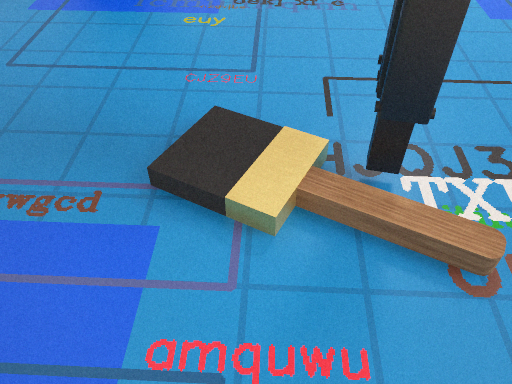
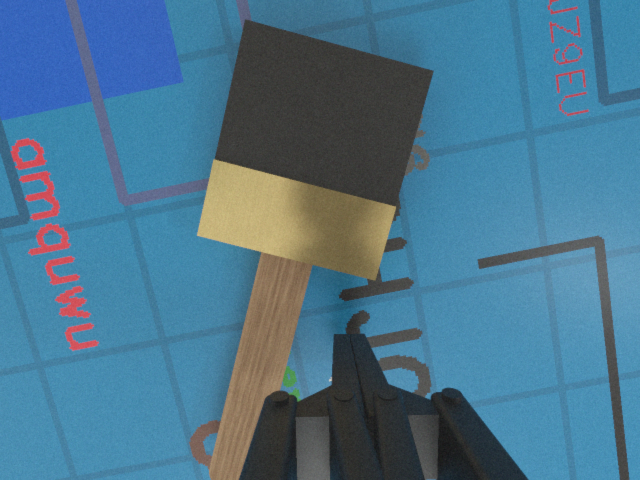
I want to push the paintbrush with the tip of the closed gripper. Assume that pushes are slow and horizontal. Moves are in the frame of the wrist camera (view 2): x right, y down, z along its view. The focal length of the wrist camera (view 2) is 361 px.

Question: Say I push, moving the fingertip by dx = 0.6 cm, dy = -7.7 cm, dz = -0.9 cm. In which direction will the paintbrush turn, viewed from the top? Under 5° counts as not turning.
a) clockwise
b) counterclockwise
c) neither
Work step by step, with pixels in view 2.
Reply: The push goes from (349, 354) to (370, 136).
In view 2, it goes mostly up.
The center of mass is at (294, 230).
The push's line passes right of the center of mass.
Pushing up, right of the center of mass, turns it counterclockwise.
Answer: b

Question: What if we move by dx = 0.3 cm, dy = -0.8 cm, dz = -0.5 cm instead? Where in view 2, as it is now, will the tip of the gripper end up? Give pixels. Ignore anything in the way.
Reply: (359, 336)
